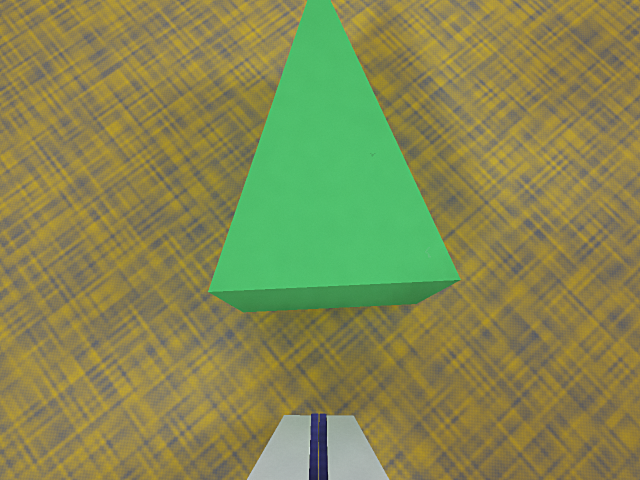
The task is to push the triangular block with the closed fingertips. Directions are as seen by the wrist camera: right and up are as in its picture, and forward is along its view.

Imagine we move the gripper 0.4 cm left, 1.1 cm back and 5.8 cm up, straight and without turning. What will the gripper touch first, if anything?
The triangular block

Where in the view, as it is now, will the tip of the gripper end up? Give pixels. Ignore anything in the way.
[299, 173]
